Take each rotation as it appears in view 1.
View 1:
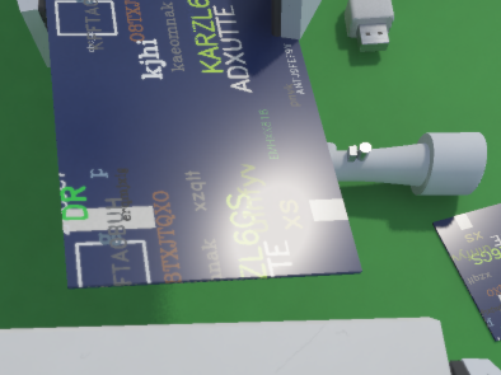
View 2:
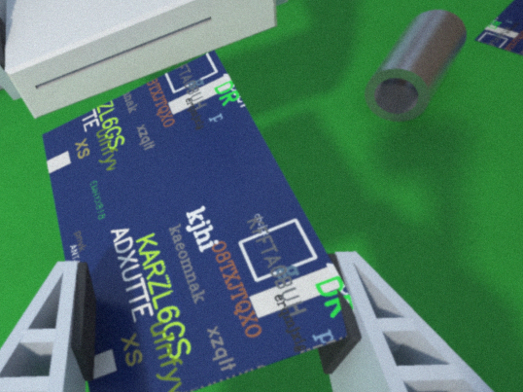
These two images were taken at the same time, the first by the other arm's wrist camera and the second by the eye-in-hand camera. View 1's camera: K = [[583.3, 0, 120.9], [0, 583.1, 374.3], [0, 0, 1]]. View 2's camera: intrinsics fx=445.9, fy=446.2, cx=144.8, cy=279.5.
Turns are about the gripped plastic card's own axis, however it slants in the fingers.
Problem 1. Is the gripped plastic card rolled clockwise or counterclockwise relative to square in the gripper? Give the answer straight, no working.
Clockwise
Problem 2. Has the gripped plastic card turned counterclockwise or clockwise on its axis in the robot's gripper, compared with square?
Clockwise
